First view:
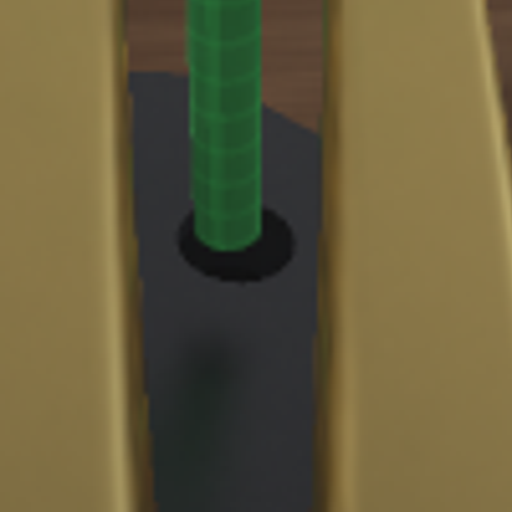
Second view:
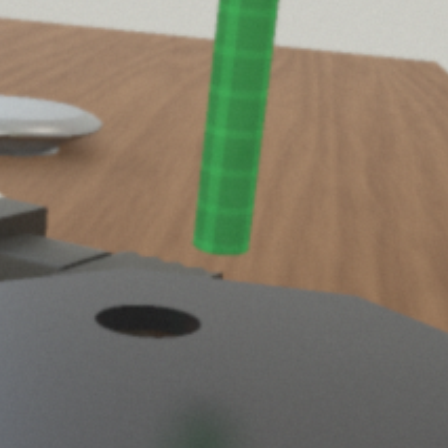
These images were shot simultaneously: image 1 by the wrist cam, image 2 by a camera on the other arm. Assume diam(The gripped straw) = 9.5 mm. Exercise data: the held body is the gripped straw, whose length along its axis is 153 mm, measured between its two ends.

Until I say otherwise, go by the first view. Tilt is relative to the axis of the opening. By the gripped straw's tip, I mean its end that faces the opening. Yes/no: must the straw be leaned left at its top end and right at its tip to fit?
no

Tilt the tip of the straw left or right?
Left

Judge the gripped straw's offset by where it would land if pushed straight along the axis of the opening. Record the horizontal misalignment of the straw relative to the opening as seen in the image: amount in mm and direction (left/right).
1.6 mm left

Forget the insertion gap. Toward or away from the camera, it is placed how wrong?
Too much toward the camera

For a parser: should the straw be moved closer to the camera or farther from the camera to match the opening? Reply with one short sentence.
It should be moved farther from the camera.

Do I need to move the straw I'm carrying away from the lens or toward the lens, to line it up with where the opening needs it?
I need to move it away from the lens.

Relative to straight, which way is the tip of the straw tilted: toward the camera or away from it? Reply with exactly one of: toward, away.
away

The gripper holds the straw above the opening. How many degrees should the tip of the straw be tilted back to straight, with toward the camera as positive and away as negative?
+3°

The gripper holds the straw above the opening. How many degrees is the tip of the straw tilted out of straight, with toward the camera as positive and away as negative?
-3°
